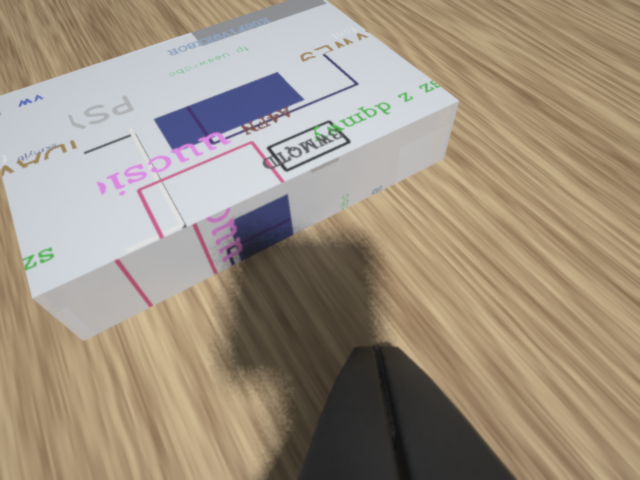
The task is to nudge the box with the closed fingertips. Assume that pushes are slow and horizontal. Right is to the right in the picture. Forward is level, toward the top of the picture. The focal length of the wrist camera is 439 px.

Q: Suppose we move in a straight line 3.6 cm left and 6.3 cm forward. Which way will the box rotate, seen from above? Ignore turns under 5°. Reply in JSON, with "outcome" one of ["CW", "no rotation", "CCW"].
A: {"outcome": "no rotation"}
